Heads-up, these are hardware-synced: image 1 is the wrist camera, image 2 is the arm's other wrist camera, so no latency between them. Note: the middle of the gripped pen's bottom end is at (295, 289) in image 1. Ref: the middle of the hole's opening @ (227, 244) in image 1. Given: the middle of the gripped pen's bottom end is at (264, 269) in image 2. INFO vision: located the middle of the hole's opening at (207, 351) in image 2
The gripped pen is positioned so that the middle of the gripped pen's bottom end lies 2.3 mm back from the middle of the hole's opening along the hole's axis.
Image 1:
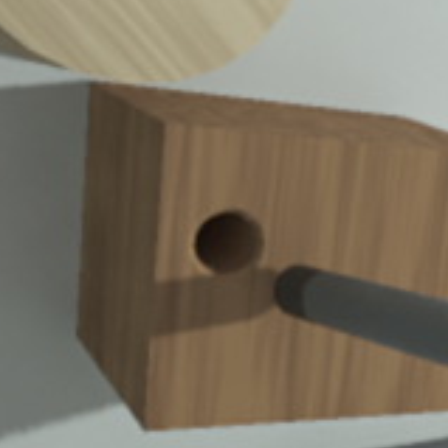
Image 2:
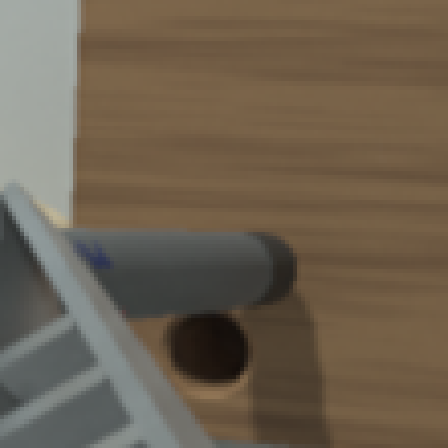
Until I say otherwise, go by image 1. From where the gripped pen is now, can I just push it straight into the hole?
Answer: Not yet. Tilt the gripped pen's rear end 6 degrees left and 8 degrees down in the image, pivoting on its leading end. Move the gripped pen 9.9 mm left and 9.5 mm up in the image. Then slide it straight in.

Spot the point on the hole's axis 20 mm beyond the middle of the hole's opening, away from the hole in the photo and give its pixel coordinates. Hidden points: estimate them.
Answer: (270, 276)

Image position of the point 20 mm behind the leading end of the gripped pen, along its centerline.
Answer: (352, 306)

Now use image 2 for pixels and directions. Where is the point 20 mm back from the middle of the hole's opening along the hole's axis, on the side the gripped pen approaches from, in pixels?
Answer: (173, 377)

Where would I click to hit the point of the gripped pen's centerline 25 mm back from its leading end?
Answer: (195, 272)

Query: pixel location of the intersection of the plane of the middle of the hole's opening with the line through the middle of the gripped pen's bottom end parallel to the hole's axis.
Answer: (267, 267)

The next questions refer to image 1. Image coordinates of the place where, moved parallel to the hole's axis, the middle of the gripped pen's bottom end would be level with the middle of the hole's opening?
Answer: (290, 286)

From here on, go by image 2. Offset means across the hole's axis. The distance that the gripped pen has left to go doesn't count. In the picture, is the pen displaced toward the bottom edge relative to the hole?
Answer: No

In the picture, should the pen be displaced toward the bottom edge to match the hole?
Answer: Yes
